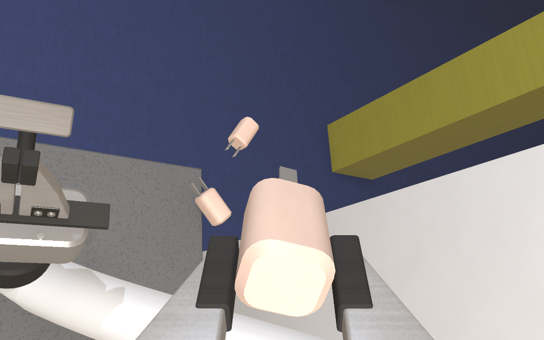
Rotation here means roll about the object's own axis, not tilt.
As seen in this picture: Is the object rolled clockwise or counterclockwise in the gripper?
Clockwise
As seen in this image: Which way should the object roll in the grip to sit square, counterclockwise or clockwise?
Counterclockwise
